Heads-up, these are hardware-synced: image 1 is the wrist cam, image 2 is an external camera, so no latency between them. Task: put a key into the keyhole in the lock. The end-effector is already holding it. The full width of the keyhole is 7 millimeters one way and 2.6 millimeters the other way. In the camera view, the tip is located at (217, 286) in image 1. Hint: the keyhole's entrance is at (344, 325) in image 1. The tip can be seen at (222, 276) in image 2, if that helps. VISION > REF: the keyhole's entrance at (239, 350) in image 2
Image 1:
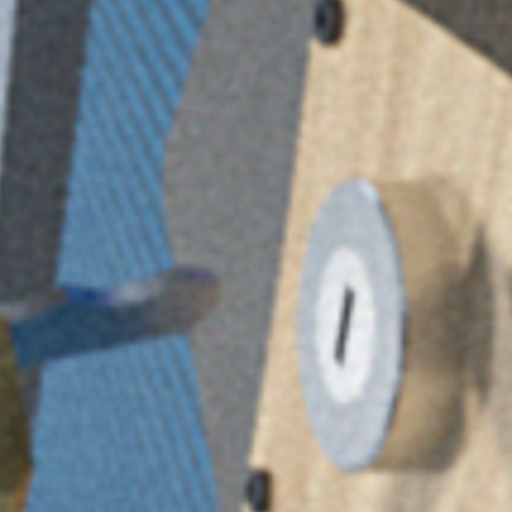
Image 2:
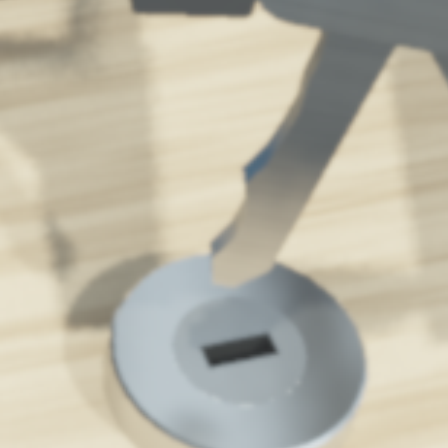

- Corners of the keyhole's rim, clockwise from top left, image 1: (346, 280), (356, 293), (343, 370), (333, 357)
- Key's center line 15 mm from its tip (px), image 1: (36, 324)
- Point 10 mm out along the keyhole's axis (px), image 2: (256, 285)
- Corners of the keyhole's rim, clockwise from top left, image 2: (199, 346), (268, 332), (278, 354), (209, 368)
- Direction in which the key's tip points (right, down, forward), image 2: [-0.23, 0.64, 0.73]
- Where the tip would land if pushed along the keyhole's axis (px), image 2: (202, 353)
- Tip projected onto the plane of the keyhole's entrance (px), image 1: (353, 289)

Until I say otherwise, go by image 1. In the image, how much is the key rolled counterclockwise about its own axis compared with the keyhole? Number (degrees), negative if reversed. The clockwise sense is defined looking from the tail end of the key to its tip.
-17

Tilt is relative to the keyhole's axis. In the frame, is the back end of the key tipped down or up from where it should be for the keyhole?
down

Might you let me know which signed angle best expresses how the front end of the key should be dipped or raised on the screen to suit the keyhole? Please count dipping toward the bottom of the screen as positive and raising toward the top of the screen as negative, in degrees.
+12°

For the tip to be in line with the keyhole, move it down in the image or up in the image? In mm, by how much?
Down, 3.0 mm

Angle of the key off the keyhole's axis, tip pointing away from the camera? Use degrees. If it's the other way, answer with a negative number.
-4

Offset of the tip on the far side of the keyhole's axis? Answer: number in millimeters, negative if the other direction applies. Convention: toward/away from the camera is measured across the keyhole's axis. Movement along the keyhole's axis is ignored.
-1.8

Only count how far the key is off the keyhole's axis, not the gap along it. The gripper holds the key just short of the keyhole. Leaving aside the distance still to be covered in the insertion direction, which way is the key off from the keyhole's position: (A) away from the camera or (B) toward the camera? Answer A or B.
B
